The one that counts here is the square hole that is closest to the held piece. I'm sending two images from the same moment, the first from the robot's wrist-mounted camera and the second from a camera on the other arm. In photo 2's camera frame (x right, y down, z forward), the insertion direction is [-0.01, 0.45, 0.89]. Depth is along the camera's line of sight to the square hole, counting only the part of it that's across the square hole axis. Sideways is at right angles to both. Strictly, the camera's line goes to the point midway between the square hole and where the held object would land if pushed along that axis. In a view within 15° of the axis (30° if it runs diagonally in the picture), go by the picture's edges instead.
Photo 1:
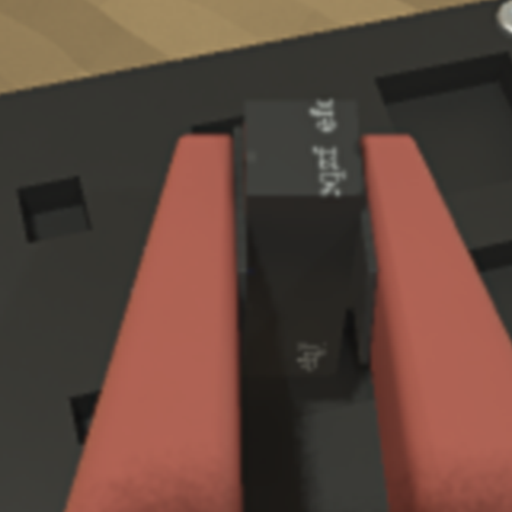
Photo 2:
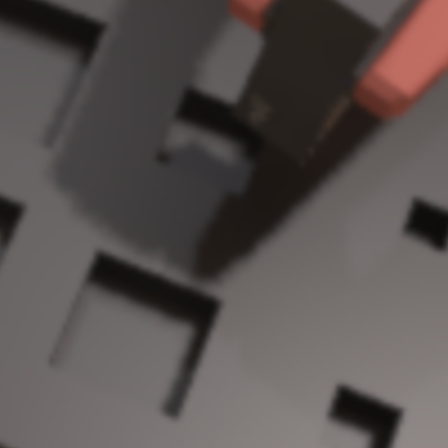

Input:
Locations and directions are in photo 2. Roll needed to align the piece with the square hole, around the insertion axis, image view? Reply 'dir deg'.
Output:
ccw 15

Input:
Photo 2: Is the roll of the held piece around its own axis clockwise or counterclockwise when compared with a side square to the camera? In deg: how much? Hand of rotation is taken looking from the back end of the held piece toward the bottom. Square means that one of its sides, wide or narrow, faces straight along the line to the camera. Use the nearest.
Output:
Clockwise, 9 degrees

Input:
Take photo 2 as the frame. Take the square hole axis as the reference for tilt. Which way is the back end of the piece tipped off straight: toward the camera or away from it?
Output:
The back end is tipped toward the camera.

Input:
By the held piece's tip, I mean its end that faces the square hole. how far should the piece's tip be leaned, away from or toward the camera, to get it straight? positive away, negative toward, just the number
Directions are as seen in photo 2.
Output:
-2°

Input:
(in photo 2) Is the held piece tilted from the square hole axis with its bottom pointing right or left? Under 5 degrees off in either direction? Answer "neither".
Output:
neither

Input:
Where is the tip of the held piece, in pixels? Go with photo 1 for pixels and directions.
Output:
(286, 332)

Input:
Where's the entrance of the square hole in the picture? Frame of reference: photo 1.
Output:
(331, 360)

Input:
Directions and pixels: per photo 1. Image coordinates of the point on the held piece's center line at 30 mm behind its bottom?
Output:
(298, 195)

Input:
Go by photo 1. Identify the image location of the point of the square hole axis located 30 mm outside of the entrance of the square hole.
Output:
(356, 246)

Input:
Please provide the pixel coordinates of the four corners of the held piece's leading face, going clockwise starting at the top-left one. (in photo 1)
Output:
(239, 290), (330, 290), (335, 375), (240, 375)

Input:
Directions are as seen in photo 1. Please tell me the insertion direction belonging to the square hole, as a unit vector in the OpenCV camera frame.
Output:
[-0.03, 0.61, 0.79]

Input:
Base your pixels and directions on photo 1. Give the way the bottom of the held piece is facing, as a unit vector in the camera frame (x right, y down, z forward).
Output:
[0.00, 0.63, 0.77]

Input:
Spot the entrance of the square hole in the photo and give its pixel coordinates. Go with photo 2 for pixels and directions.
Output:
(214, 139)

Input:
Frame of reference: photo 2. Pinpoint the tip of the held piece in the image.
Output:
(290, 107)

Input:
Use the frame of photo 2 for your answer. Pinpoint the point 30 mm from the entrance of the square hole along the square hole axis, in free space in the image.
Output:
(257, 35)

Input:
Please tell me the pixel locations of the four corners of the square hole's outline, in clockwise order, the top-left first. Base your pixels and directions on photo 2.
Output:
(186, 84), (273, 118), (243, 196), (155, 160)

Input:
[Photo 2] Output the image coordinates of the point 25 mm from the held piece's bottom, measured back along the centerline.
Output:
(336, 20)

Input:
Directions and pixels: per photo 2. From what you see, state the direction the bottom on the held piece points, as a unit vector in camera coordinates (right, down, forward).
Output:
[-0.01, 0.41, 0.91]

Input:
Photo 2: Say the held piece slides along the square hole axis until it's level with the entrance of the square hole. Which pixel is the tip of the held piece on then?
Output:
(268, 153)

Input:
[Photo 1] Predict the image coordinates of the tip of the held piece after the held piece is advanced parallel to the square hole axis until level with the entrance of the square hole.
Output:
(278, 381)

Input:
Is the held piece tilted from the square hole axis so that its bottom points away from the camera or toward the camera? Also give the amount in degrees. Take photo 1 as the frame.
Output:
Toward, 1 degree

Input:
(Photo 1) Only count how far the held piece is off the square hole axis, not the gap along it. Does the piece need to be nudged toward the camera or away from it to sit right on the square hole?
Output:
Away from it
